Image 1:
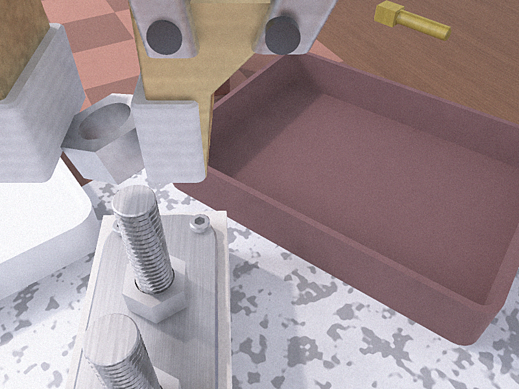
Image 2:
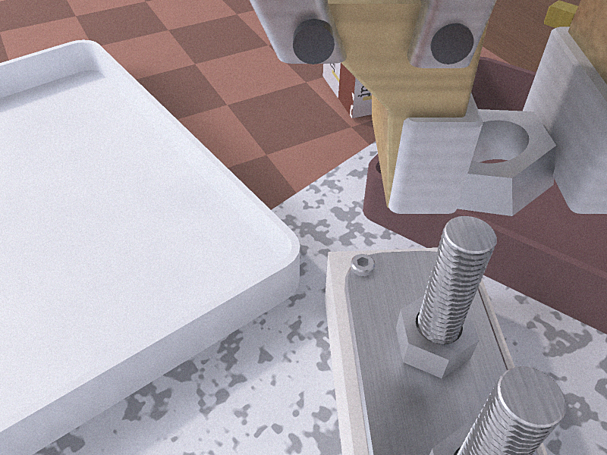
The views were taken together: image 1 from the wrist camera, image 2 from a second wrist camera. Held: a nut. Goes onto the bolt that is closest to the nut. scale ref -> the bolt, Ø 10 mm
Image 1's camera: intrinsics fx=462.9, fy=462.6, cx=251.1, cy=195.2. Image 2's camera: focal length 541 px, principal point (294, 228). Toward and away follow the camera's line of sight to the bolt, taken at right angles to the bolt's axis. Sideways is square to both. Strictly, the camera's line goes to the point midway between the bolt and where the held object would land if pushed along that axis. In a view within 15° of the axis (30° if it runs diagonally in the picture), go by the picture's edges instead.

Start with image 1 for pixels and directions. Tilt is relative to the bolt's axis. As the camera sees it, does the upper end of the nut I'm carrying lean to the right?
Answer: No
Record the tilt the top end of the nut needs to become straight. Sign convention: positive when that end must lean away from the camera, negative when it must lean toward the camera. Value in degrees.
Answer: -6°
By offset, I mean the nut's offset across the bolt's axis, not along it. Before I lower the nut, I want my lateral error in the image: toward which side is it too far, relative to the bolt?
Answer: The right.
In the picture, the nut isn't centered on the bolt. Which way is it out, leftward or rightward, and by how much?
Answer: Rightward, 0.8 mm
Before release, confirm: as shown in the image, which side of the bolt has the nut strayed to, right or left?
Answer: Right
